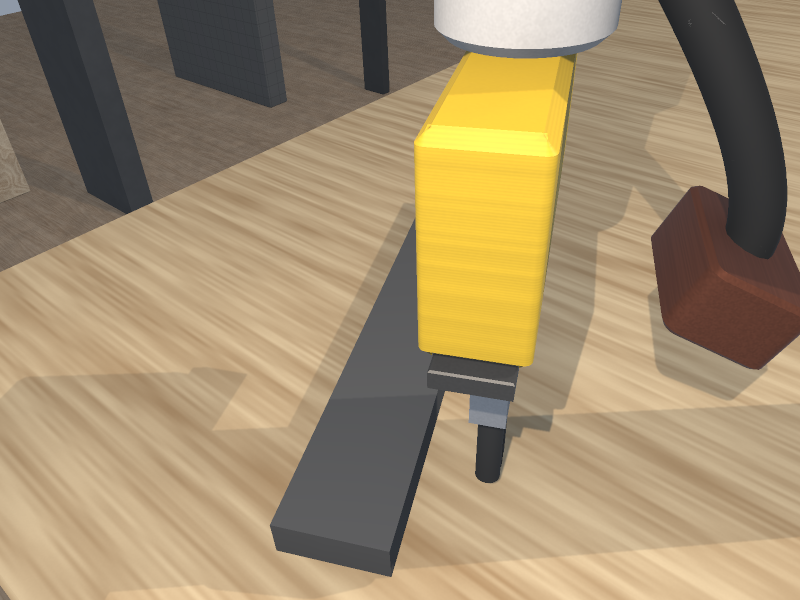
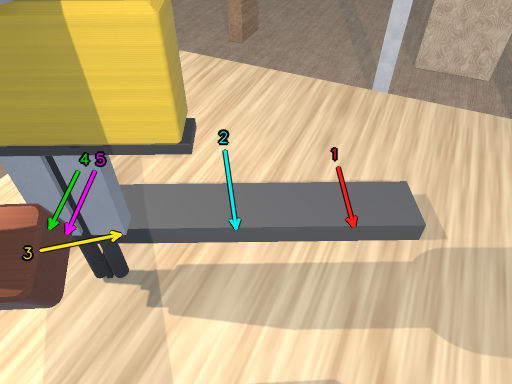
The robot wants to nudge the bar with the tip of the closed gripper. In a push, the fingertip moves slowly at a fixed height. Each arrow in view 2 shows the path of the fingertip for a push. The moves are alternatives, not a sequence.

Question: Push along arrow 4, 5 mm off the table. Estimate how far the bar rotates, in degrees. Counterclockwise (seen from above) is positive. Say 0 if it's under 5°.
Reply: 12

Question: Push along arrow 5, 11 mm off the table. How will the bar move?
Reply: It slides, and turns counterclockwise by about 15° (seen from above).
